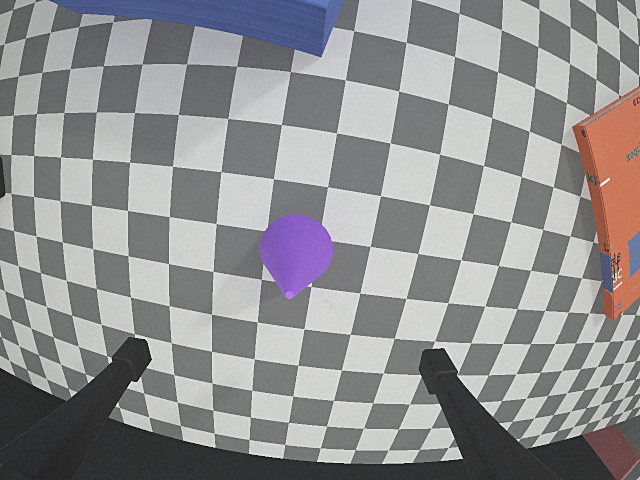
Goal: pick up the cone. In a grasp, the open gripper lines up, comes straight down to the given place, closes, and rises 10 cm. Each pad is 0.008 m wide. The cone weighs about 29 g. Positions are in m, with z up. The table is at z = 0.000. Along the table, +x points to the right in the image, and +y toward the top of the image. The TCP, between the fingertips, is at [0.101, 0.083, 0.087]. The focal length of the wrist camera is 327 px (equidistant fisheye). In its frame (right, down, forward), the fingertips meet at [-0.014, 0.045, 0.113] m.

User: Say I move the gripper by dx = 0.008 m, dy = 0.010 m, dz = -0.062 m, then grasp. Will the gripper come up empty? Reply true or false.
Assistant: false

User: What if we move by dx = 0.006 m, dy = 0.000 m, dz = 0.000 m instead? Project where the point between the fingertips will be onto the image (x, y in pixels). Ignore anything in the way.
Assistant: [296, 362]

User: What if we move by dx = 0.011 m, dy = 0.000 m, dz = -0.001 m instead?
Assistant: [311, 359]

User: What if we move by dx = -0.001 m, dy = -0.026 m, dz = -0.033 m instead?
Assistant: [286, 363]

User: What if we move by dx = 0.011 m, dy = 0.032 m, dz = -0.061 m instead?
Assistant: [310, 233]

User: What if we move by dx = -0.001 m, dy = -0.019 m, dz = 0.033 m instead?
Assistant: [274, 464]

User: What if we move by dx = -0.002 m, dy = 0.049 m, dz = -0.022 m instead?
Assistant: [275, 216]

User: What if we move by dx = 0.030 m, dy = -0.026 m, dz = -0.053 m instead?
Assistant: [346, 341]

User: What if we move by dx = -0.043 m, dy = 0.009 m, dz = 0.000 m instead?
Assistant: [166, 335]
